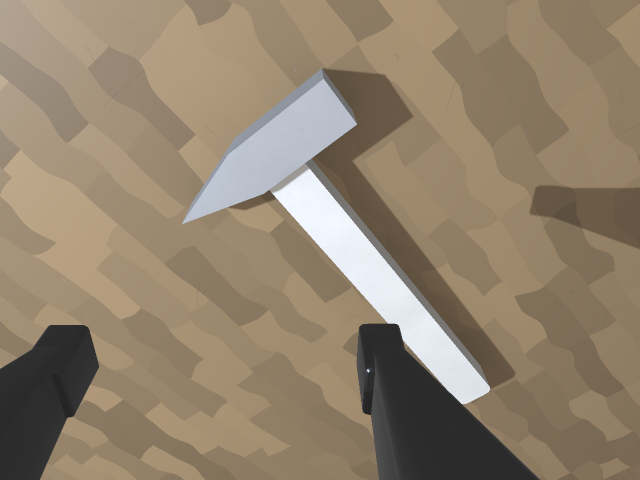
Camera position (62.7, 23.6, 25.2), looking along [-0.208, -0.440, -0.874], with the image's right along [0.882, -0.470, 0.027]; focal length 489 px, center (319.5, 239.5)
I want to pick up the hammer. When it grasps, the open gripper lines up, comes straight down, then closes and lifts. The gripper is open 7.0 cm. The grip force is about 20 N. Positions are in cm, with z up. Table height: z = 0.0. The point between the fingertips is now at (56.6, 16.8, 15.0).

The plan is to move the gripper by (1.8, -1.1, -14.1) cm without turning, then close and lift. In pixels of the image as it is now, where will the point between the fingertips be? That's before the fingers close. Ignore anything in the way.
(304, 164)

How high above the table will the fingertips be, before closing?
0.9 cm

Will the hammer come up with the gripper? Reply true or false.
false

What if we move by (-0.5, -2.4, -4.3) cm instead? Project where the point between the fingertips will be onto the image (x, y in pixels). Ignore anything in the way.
(267, 316)

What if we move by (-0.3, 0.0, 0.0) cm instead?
(216, 350)

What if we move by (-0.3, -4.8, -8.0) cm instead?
(303, 300)
